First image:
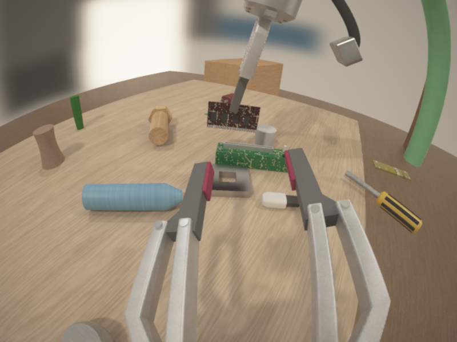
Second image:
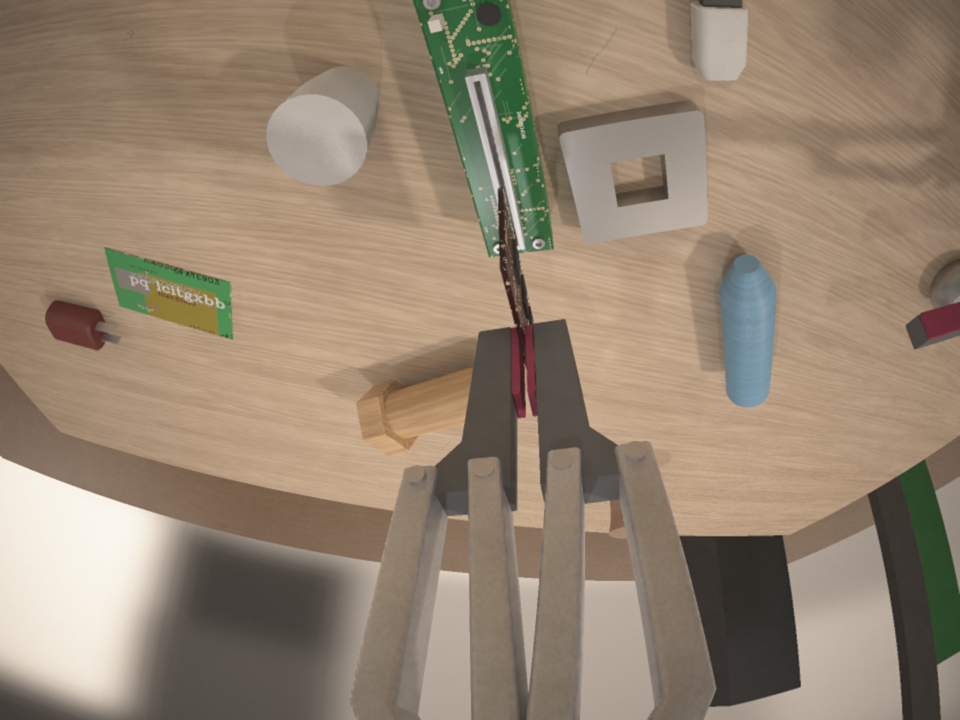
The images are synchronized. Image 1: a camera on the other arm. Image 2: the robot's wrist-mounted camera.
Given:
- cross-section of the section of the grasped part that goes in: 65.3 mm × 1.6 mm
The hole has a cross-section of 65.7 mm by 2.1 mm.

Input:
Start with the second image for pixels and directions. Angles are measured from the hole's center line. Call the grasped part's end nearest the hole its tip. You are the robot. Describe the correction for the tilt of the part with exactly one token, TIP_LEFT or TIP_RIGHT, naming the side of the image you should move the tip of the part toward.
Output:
TIP_RIGHT
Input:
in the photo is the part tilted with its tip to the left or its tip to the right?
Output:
left
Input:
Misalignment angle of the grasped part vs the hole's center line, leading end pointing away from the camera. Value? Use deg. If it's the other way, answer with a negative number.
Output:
1
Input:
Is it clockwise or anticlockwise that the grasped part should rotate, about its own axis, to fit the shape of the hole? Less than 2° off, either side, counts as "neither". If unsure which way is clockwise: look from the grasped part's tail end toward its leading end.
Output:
neither
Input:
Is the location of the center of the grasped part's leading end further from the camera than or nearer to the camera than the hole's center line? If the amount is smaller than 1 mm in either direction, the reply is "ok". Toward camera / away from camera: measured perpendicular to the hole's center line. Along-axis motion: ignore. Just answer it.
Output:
Further
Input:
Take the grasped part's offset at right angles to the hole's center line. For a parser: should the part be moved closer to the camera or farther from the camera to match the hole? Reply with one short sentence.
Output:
It should be moved closer to the camera.
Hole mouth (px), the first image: (248, 145)
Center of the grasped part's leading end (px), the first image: (231, 129)
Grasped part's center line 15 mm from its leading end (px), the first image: (232, 119)
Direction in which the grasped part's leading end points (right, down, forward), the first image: [-0.10, 0.80, 0.59]
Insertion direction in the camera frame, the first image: [-0.08, 0.82, 0.56]
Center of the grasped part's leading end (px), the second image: (519, 269)
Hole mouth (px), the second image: (498, 171)
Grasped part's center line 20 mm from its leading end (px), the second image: (522, 313)
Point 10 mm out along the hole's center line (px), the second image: (498, 187)
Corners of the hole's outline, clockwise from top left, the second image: (473, 84), (480, 82), (518, 244), (513, 244)
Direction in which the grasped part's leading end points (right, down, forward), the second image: [0.01, -0.79, 0.62]
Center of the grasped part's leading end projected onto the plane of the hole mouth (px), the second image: (519, 230)
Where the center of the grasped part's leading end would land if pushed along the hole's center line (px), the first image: (230, 143)
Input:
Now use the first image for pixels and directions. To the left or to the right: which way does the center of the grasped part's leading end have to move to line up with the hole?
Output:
Right
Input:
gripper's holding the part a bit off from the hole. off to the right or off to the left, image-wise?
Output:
to the left
